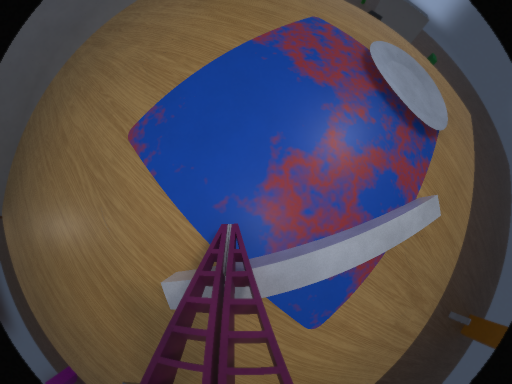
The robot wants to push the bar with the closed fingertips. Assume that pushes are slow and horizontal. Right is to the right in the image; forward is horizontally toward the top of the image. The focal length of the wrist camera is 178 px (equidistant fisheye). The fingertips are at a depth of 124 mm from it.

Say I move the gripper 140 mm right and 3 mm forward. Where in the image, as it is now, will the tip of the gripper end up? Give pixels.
(391, 215)

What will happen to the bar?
It slides along with almost no turn.

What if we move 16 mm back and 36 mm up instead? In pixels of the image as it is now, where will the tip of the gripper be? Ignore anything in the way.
(221, 259)
